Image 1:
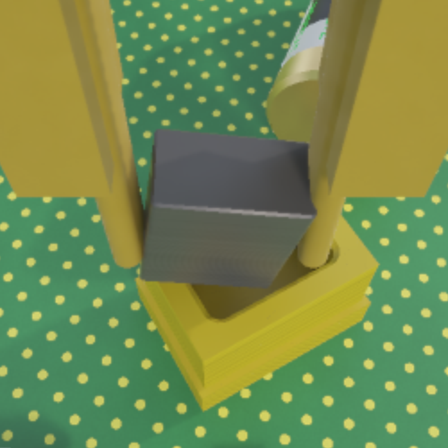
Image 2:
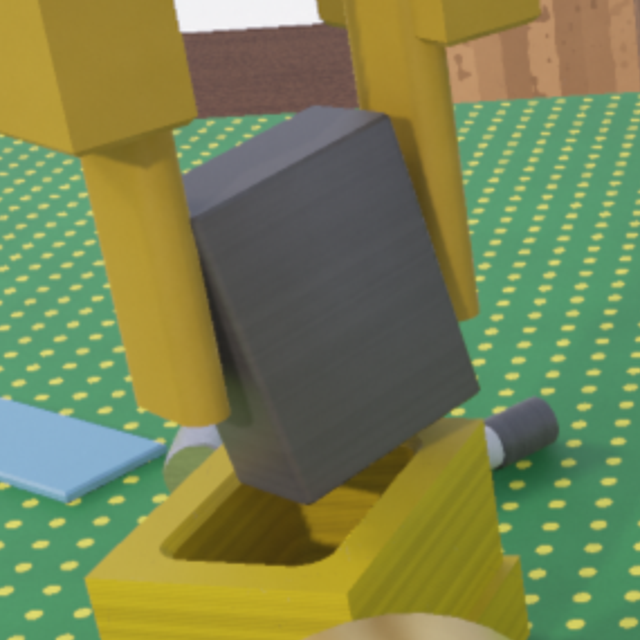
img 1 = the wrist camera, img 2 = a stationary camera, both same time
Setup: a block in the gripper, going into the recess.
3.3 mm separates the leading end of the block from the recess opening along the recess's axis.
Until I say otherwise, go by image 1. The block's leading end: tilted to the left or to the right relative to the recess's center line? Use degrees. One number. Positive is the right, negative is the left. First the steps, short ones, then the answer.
Leading end at [205, 252]
30 mm back along its center line: [224, 201]
If it were straight, that would be at [203, 192]
The difference has a component of 21.1 px to the right
At about 4.44 px/mm, that's 21.1 / 4.44 = 4.8 mm
Its tail end leans asin(4.8 / 30) = 9° that way, so its leading end points to the left
So: -9

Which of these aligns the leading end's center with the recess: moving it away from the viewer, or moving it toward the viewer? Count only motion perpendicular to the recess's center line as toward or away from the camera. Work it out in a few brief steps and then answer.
Image 1: leading end at [205, 252], recess at [255, 253]
Image 2: leading end at [361, 437], recess at [296, 493]
Let g be the gap along the axis, d the offset away from image 1's camera, and s the offset to the right in image 1
s ≈ -13.4 mm
In image 1 it looks -1.2 mm out along the axis: 0.45 g + 0.89 d + 0.07 s = -1.2
In image 2 it looks 6.4 mm out along the axis: 0.91 g - 0.37 d - 0.2 s = 6.4
Solving: g = 3.3 mm, d = -2.0 mm
So: Away

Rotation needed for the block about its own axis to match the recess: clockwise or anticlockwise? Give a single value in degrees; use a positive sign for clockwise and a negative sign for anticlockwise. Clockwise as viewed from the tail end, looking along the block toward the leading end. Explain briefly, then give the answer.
Across its leading end, its midline runs from [143, 248] to [266, 256]
Matched to the recess, that would run from [150, 278] to [258, 228]
So it's rolled about 30° clockwise
So: -30

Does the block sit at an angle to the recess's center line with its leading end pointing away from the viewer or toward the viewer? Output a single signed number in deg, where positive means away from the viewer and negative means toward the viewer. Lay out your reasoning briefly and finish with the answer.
If it were straight, the block would be seen about 27° from end-on
It's seen about 24° from end-on
Its tail end leans 27 - 24 = 3° toward the viewer, so its leading end points away from the viewer
So: 3

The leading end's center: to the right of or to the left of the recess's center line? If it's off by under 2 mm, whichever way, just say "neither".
Left

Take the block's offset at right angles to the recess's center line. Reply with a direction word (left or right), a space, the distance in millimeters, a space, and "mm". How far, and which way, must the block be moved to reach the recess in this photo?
right 13.4 mm

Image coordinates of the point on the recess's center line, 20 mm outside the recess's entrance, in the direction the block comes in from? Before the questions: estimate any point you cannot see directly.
[260, 216]

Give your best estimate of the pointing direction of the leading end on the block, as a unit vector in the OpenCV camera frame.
[-0.16, 0.43, 0.89]

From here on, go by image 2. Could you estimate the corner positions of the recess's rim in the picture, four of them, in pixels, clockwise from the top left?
[279, 433], [420, 438], [316, 562], [161, 553]

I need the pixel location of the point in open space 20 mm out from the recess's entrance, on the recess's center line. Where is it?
[271, 363]

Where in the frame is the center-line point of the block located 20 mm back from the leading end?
[315, 315]

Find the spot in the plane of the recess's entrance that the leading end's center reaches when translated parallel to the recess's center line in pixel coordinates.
[365, 457]

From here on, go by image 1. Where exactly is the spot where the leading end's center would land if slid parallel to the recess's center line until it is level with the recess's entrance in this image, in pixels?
[206, 257]

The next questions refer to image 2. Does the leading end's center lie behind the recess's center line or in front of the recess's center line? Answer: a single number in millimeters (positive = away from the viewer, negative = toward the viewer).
8.3

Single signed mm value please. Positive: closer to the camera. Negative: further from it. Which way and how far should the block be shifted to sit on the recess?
8.3
